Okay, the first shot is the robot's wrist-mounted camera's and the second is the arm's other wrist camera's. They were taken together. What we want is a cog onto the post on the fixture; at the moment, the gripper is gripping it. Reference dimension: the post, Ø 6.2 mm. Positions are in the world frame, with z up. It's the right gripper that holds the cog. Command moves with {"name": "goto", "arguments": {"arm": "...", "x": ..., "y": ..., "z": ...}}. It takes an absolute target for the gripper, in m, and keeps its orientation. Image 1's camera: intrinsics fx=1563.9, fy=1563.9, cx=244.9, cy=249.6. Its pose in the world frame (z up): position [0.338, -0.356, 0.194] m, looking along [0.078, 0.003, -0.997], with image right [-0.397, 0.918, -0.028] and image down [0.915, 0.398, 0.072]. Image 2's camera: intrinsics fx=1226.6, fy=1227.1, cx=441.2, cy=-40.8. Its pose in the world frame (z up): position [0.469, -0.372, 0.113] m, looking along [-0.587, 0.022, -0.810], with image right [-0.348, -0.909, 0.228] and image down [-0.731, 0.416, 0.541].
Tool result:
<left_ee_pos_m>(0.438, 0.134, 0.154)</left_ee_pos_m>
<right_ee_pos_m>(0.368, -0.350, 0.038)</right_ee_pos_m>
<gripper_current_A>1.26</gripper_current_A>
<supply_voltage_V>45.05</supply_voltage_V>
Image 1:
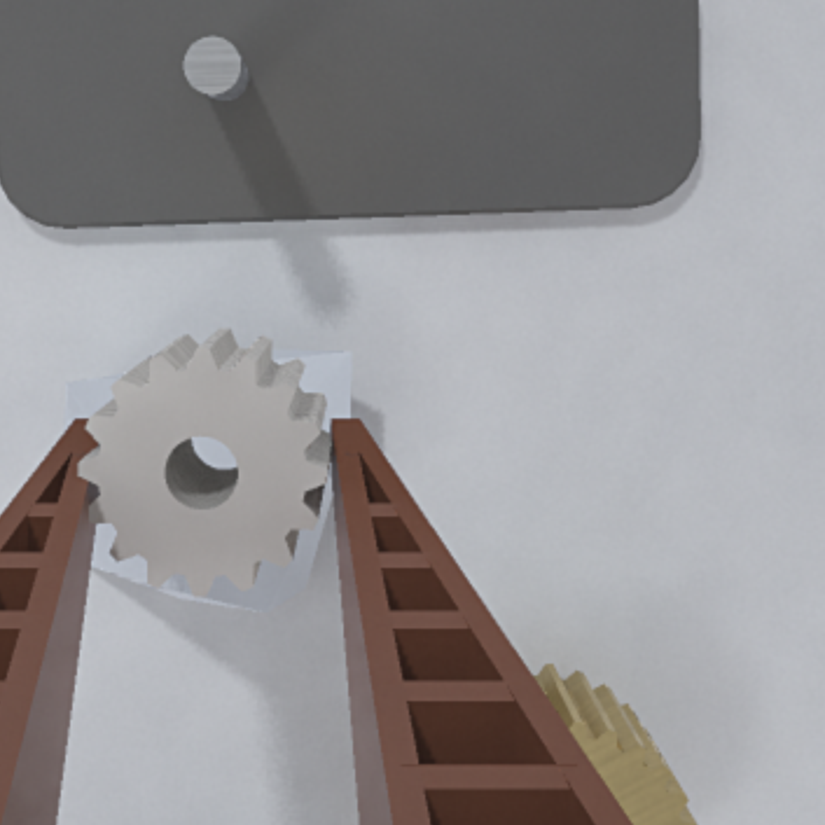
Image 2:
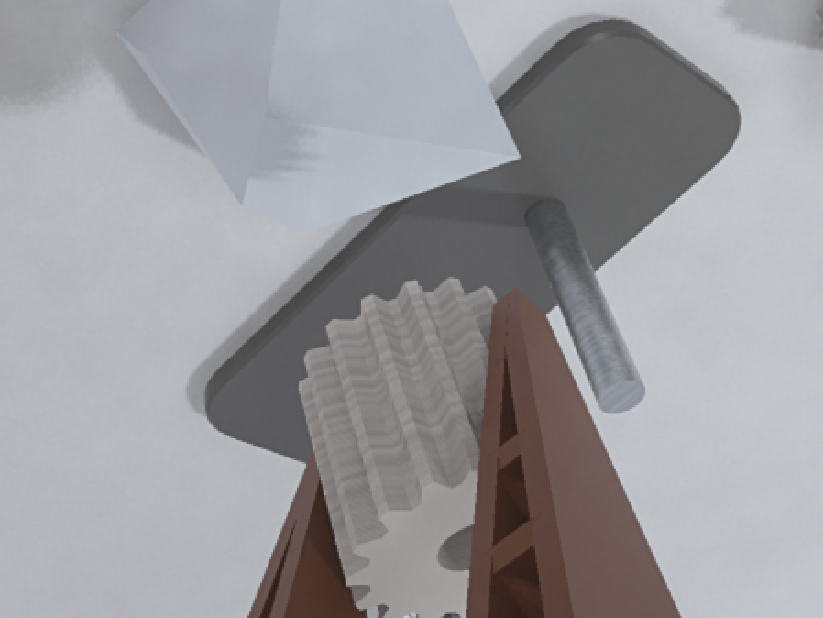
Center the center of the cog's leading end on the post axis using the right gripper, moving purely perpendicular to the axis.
{"name": "goto", "arguments": {"arm": "right", "x": 0.333, "y": -0.367, "z": 0.038}}
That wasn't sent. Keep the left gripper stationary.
{"name": "goto", "arguments": {"arm": "left", "x": 0.438, "y": 0.134, "z": 0.154}}
